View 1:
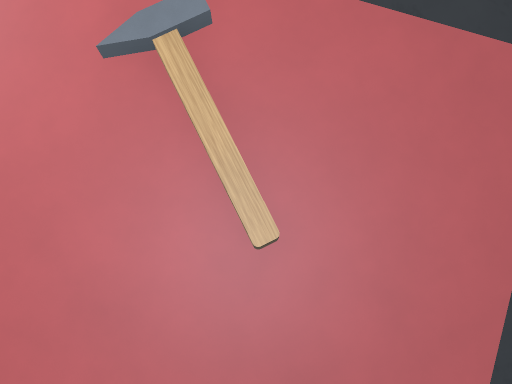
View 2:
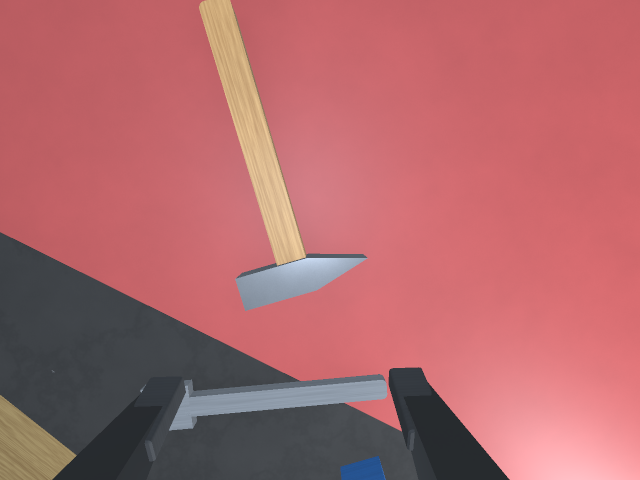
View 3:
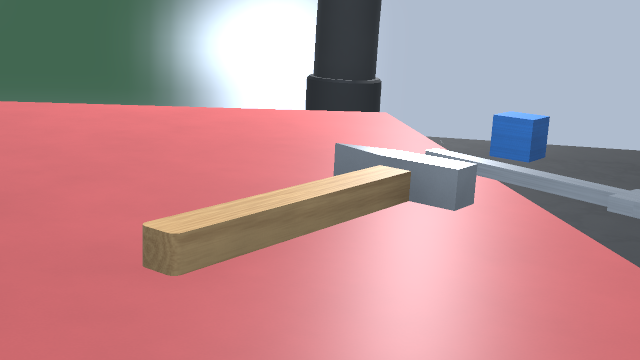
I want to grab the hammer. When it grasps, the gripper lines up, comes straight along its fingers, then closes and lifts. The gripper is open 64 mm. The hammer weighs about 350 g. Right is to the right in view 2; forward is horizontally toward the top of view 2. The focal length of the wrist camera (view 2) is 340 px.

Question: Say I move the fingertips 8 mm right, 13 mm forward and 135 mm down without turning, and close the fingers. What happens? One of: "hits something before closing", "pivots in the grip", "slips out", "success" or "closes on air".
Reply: hits something before closing

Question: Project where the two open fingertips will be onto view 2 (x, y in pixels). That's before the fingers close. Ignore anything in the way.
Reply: (267, 269) and (358, 267)

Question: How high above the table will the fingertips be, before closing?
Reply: 15 mm

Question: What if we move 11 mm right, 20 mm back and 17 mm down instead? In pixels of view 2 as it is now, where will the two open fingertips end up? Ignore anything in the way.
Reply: (233, 413) and (405, 406)

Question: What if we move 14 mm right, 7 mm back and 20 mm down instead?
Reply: (242, 375) and (413, 369)

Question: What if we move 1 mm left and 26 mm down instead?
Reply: (207, 350) and (371, 344)

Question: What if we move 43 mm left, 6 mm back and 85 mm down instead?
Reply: (165, 317) and (279, 313)
